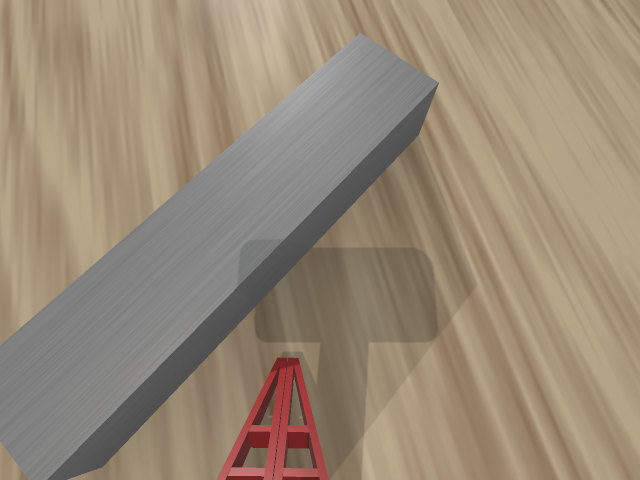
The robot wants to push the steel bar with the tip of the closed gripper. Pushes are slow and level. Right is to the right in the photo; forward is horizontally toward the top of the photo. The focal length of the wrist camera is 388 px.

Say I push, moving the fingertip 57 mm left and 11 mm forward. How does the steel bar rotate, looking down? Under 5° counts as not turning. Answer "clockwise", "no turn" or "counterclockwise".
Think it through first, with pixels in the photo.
The push goes from (288, 363) to (116, 327).
In the photo, it goes mostly left.
The center of mass is at (243, 228). Projected to the push's height, it's at (245, 232).
The push's line passes below the center of mass.
Pushing left, below the center of mass, turns it clockwise.
Answer: clockwise
